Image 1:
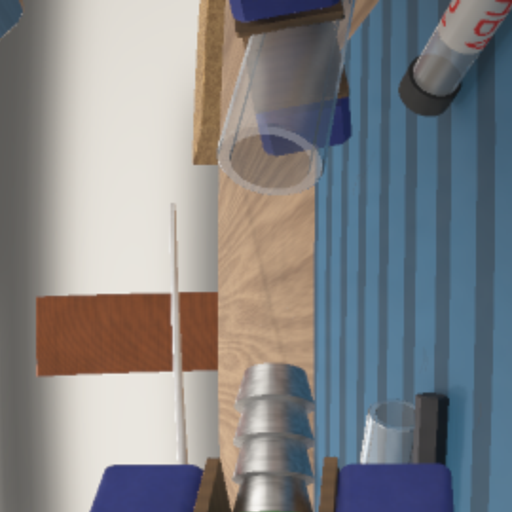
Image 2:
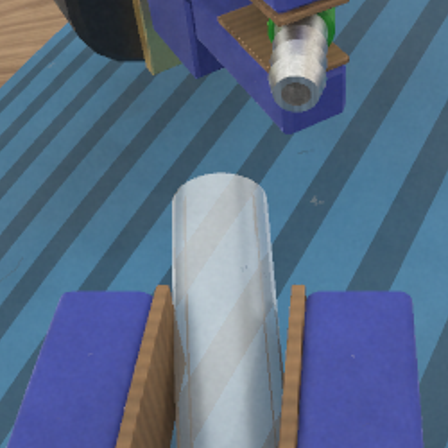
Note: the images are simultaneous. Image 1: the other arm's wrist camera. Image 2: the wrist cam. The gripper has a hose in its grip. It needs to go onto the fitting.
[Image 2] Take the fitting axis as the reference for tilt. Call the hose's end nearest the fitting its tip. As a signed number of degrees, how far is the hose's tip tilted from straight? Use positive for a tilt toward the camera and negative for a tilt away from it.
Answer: +4.2°

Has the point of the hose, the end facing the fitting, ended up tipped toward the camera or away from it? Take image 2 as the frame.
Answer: Toward the camera

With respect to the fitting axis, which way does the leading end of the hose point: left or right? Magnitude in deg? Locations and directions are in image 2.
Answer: Left, 8.5 degrees

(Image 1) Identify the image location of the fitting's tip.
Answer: (275, 374)

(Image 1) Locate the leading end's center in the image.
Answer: (270, 162)

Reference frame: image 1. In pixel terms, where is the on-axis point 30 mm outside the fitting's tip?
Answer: (282, 176)

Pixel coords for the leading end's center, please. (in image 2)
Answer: (219, 202)

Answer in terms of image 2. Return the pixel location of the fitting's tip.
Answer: (296, 94)

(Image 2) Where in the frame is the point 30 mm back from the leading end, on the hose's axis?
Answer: (229, 388)

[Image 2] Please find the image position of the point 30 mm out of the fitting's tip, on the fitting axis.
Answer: (286, 225)

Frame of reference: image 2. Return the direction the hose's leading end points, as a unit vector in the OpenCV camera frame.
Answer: [-0.12, -0.85, 0.52]

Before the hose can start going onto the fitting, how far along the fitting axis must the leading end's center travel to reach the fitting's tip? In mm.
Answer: 25.5 mm

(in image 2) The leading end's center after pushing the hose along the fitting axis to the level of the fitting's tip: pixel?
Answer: (236, 94)

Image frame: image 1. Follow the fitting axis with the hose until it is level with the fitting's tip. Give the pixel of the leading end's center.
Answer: (261, 344)

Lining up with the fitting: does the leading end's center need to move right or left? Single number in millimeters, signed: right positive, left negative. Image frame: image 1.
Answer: 1.8

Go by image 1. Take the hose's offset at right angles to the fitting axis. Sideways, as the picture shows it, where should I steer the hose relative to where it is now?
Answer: Further right
